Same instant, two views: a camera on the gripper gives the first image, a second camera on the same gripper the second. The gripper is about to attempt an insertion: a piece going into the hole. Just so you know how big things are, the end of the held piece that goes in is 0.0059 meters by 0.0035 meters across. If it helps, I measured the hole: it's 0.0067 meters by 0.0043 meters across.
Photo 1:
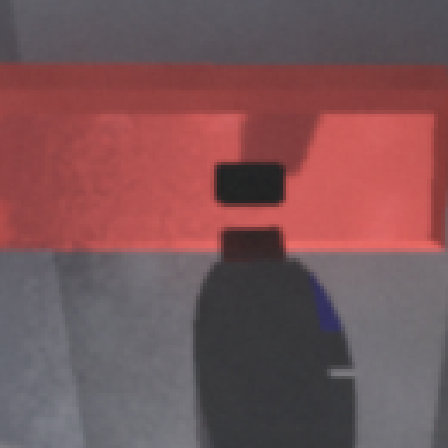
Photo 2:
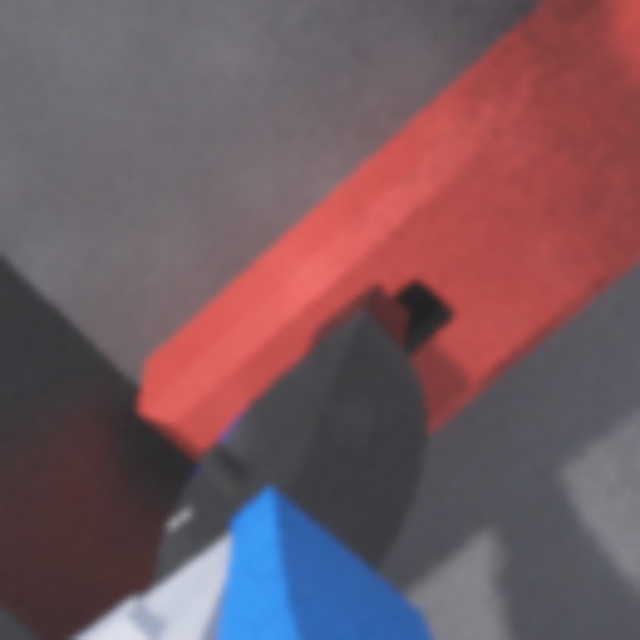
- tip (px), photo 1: (250, 242)
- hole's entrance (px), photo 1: (249, 184)
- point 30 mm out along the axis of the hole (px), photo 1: (233, 336)
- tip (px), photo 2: (362, 322)
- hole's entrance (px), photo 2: (402, 325)
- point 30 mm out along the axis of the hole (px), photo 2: (419, 578)
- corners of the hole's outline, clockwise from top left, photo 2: (344, 336), (416, 274), (460, 314), (388, 375)
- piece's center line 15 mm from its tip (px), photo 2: (319, 433)
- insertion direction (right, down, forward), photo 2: [0.01, -0.56, 0.83]
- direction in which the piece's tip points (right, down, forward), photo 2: [0.20, -0.52, 0.83]
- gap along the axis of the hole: 4.4 mm
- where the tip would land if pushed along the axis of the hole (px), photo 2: (361, 291)
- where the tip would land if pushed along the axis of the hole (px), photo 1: (252, 223)
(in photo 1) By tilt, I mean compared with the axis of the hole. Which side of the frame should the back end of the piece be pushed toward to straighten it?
Left
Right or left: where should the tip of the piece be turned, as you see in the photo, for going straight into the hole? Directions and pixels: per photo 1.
right
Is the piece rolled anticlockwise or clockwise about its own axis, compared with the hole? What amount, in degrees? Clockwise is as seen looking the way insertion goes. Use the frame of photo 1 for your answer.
1° clockwise
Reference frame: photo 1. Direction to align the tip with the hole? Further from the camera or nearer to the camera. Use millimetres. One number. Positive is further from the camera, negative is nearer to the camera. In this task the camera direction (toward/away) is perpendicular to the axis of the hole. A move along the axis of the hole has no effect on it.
-3.8
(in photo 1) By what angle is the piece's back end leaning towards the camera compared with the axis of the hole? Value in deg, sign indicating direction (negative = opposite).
-8
